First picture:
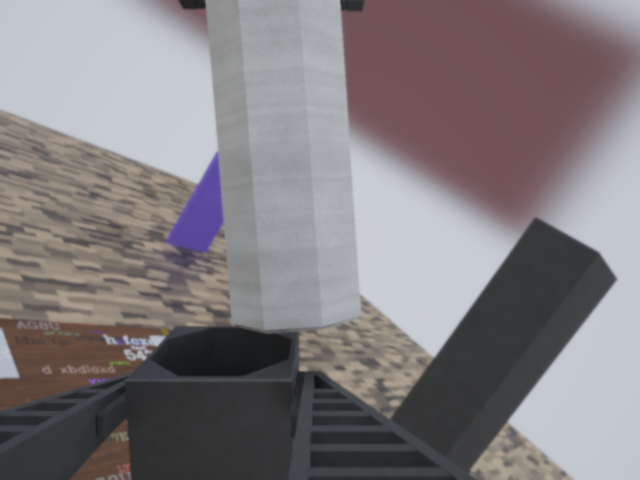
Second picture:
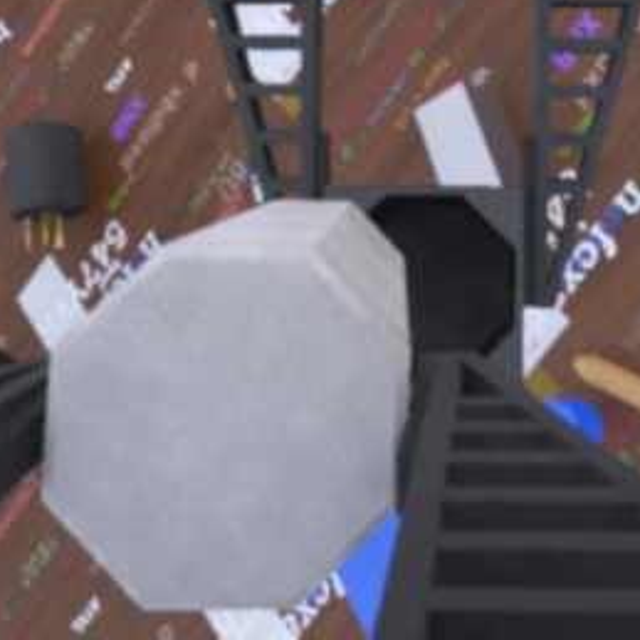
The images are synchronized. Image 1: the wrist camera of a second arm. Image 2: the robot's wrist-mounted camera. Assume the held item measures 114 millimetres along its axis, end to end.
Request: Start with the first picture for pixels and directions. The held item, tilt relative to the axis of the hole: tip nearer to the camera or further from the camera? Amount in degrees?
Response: 6° nearer

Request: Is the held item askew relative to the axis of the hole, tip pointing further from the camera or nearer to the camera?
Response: nearer

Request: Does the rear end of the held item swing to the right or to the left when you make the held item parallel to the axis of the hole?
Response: right

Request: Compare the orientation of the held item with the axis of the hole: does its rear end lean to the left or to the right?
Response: left
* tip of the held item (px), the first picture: (298, 317)
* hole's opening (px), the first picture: (224, 348)
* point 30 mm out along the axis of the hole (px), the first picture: (221, 244)
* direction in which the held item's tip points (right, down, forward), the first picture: [0.07, 1.00, 0.05]
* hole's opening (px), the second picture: (422, 287)
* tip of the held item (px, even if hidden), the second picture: (310, 291)
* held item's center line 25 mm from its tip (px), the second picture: (300, 308)
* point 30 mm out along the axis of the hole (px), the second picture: (414, 290)
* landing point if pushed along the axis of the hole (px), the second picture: (316, 291)
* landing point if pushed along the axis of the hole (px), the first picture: (298, 347)

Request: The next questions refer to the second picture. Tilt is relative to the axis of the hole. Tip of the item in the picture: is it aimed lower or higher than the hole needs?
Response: higher

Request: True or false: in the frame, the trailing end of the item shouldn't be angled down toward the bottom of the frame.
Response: True
